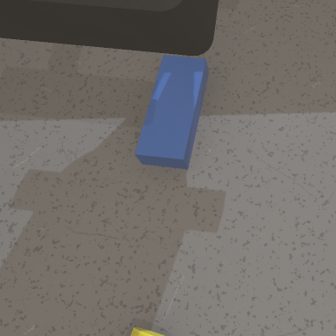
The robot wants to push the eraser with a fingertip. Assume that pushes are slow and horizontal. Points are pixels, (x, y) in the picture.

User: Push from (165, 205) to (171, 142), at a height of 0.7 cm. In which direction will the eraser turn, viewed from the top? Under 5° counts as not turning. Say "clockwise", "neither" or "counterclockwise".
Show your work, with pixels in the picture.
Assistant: In the picture, it goes mostly up.
The center of mass is at (175, 109).
The push's line passes through the center of mass.
Pushing up, through the center of mass, slides it with almost no turn.
Answer: neither
